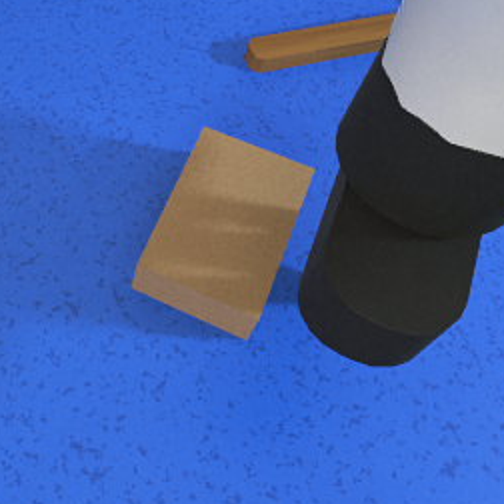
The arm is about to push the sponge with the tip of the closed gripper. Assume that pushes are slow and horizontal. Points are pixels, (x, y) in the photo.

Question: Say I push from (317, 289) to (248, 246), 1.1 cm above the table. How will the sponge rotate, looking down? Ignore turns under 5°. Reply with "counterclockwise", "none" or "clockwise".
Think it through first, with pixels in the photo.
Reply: In the photo, it goes mostly left.
The center of mass is at (223, 227).
The push's line passes through the center of mass.
Pushing left, through the center of mass, slides it with almost no turn.
Answer: none
